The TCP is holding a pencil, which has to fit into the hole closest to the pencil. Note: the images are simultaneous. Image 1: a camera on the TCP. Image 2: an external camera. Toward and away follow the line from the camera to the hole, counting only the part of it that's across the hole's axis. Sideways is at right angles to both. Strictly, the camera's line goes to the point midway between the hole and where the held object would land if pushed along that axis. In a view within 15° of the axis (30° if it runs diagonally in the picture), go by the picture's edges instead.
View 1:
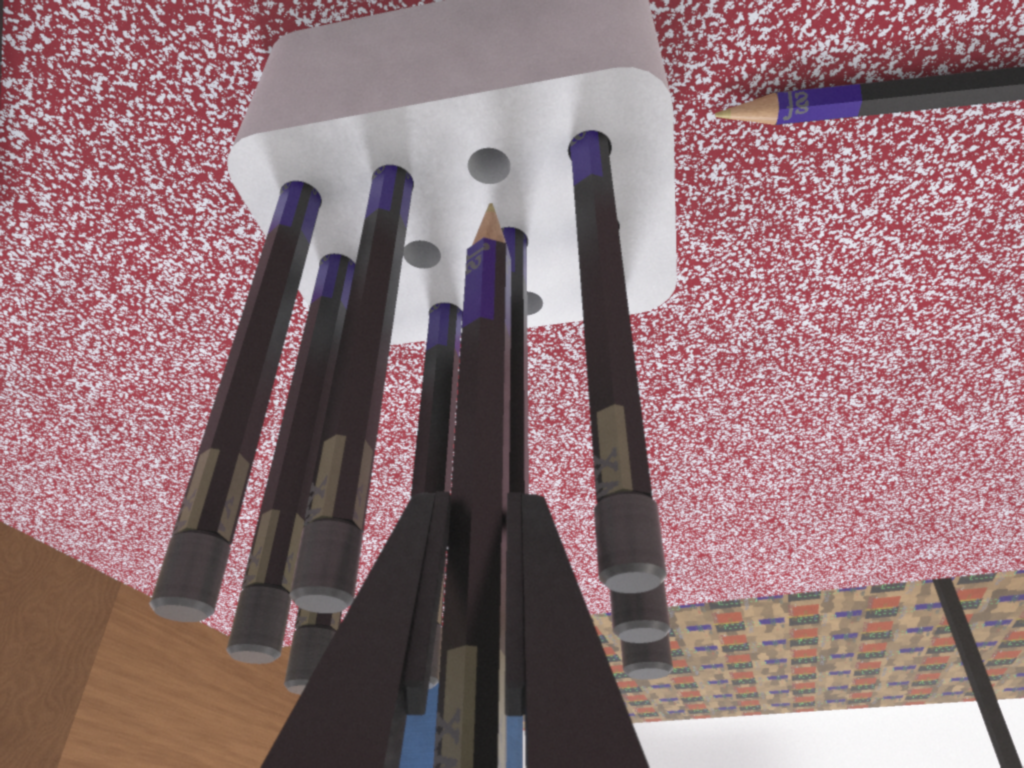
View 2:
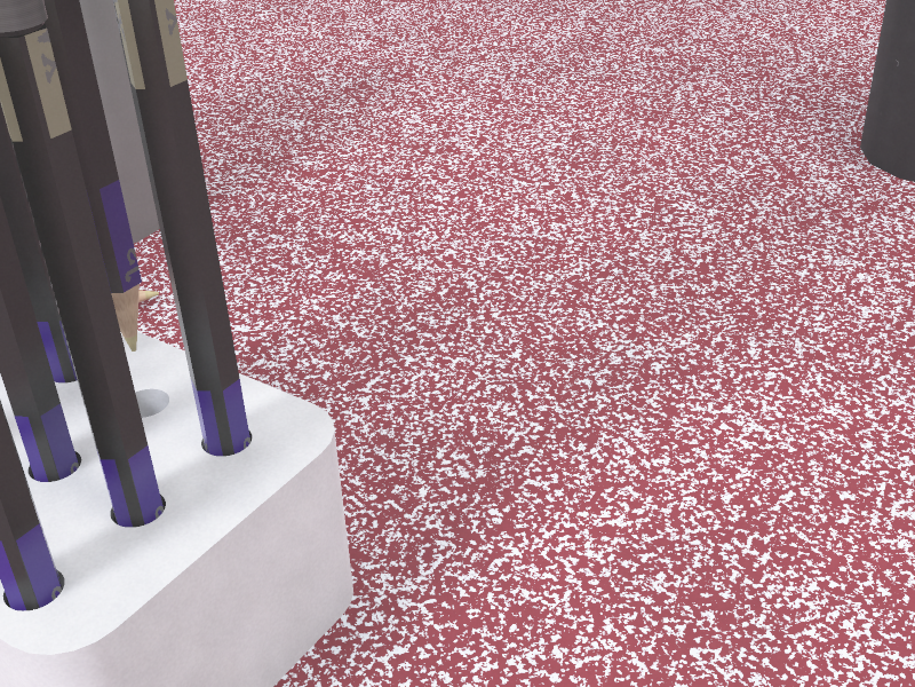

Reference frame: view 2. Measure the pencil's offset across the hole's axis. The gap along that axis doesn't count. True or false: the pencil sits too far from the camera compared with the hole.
False
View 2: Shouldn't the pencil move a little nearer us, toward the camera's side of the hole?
No
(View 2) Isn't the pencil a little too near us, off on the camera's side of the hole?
Yes
